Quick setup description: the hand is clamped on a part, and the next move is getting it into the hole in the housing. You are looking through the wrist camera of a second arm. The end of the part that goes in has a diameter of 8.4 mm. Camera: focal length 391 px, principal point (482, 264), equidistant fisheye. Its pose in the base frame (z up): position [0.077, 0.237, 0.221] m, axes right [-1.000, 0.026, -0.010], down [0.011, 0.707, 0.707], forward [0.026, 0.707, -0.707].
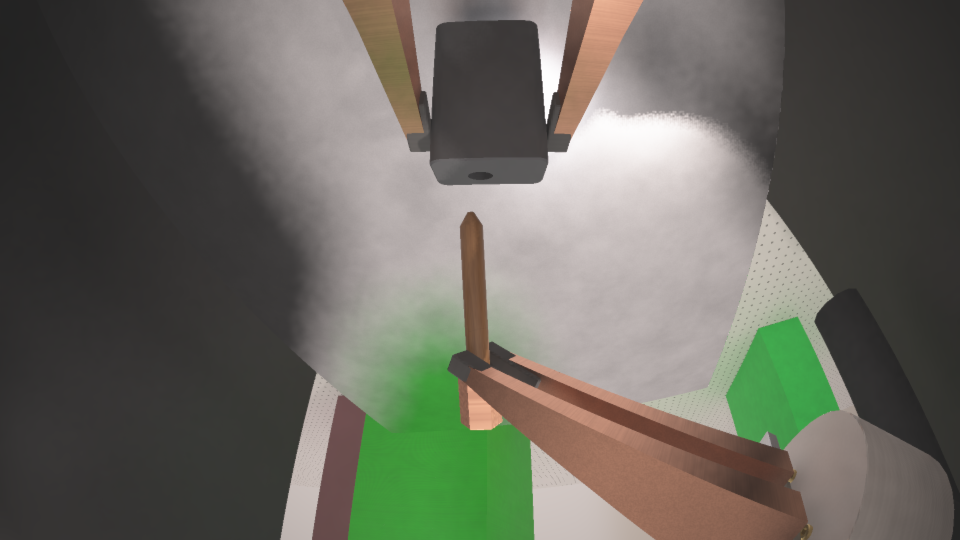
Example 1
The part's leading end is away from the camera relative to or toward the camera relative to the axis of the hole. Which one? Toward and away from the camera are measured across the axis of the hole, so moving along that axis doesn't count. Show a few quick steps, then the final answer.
Tip at (470, 212), hole at (480, 176)
Gap along the axis ≈ 14.6 mm
Pushed straight in, it lands at (470, 174)
Its miss has a component of 1.9 px toward the camera
Scale that way ≈ 0.89 px/mm
Offset = 1.9 / 0.89 = 2.1 mm
Answer: Toward

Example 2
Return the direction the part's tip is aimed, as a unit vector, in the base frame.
[0.04, -0.69, -0.72]

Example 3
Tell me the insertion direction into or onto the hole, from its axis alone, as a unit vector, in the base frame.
[0.00, -0.62, -0.78]

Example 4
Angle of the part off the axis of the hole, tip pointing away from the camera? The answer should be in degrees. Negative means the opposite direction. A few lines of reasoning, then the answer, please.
If it were straight, the part would be seen about 76° from end-on
It's seen about 81° from end-on
Its back end leans 81 - 76 = 5° away from the camera, so its tip points toward the camera
Answer: -5

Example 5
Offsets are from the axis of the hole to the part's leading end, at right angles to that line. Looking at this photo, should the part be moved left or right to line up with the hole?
It should be moved right.

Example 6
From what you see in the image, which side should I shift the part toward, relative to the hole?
The right
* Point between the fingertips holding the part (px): (470, 354)
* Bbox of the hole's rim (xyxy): [468, 171, 492, 179]
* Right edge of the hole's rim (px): (492, 176)
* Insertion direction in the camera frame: [-0.01, -0.99, 0.11]
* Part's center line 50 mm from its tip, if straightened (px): (471, 352)
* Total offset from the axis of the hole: 4.2 mm
